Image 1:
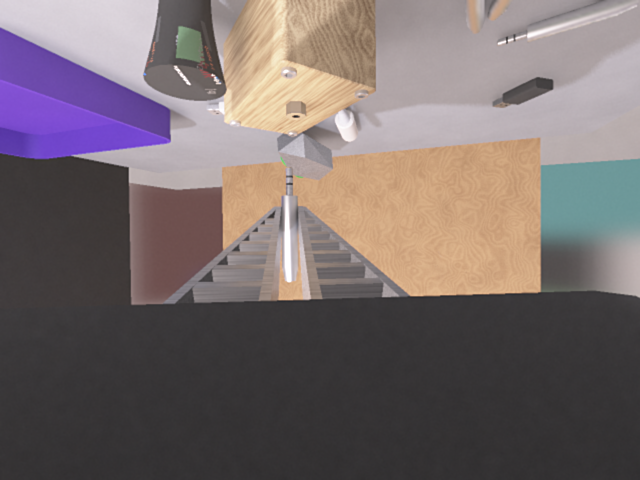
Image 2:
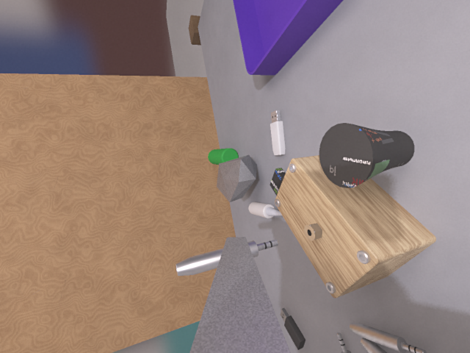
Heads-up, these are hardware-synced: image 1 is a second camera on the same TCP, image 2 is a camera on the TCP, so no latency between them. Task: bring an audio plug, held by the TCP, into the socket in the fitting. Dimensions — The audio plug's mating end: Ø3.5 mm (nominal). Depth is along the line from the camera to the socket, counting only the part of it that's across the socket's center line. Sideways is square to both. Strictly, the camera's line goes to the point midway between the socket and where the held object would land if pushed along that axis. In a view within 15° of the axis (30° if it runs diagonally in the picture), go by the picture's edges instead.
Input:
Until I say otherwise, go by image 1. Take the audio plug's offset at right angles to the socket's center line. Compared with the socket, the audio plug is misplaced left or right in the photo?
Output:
Left
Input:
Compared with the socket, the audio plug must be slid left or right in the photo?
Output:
Right
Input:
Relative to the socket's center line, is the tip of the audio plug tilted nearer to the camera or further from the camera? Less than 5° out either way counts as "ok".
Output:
ok
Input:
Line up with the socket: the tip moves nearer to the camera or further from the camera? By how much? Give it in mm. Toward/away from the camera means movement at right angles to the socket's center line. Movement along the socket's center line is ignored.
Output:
further, 5.6 mm
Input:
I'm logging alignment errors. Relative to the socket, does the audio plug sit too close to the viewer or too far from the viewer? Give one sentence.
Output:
It sits too close to the viewer.
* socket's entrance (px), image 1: (296, 116)
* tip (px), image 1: (289, 167)
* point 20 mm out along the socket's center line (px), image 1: (296, 156)
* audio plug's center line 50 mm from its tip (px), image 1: (290, 269)
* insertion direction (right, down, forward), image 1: [-0.01, -1.00, -0.01]
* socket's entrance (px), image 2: (309, 232)
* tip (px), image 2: (277, 242)
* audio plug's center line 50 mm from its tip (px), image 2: (187, 266)
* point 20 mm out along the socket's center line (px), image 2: (282, 240)
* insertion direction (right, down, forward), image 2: [0.93, -0.12, 0.34]
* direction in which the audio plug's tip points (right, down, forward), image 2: [0.93, -0.12, 0.34]
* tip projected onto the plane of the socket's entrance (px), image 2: (316, 231)
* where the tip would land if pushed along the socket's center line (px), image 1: (288, 112)
